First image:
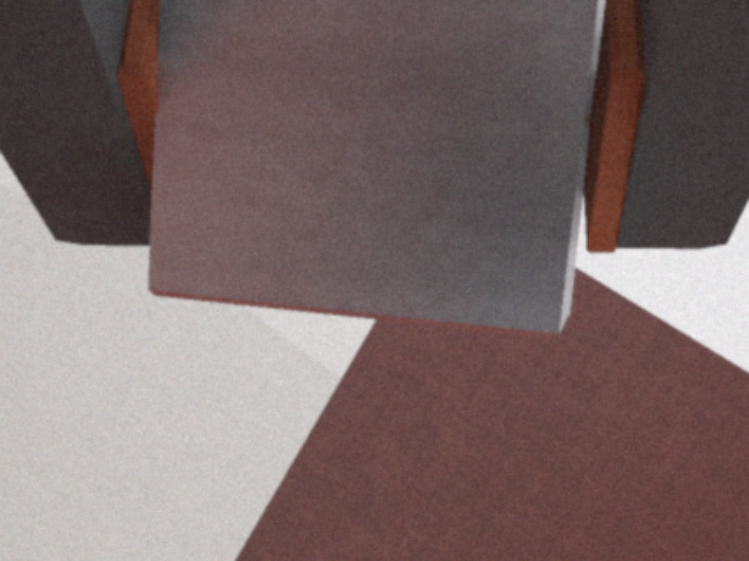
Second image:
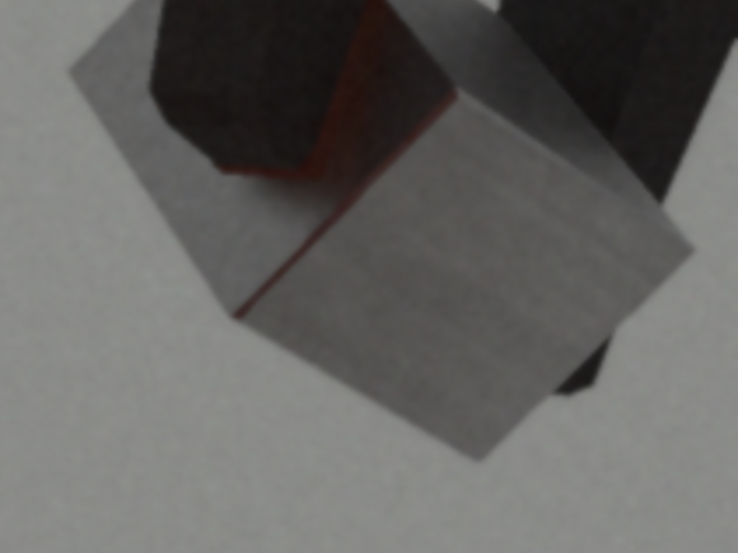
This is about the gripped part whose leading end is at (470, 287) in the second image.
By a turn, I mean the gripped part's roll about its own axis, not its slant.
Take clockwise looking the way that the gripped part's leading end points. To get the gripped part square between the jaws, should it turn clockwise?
No
